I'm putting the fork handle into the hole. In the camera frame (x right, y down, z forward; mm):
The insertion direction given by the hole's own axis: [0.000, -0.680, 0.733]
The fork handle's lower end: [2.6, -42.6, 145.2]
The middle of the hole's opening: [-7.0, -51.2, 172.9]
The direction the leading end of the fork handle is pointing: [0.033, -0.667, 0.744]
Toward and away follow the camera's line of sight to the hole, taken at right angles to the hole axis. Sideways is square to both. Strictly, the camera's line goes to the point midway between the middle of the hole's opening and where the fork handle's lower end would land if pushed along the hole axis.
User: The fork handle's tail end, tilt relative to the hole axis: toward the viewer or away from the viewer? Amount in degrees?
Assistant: Toward, 0.9°
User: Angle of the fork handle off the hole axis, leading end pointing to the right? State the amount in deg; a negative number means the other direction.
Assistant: 1.9
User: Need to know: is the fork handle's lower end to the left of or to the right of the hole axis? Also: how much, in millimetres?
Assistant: Right, 9 mm
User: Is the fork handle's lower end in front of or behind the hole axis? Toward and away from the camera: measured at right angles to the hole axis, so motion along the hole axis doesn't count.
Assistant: In front
